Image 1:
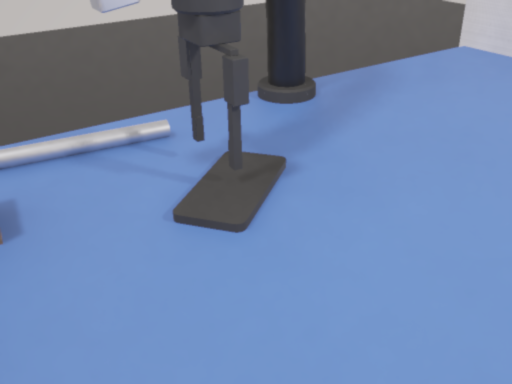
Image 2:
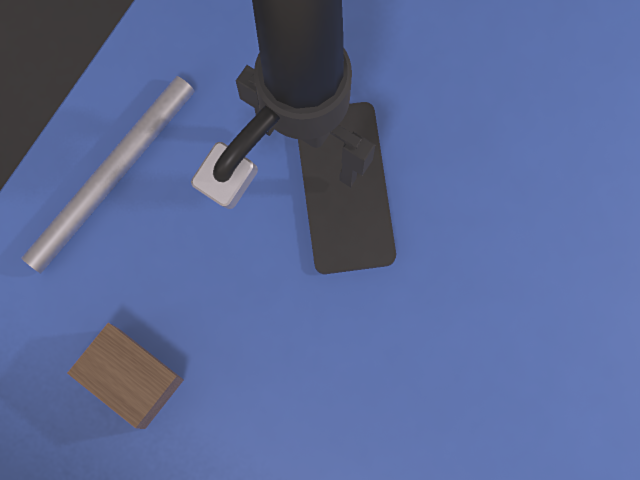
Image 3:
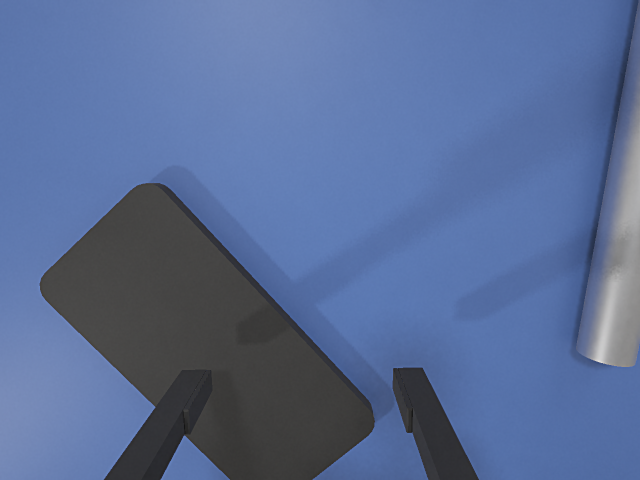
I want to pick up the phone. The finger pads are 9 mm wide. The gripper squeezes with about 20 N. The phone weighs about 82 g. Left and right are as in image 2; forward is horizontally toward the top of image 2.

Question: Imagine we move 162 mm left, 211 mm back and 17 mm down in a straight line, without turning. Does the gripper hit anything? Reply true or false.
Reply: true
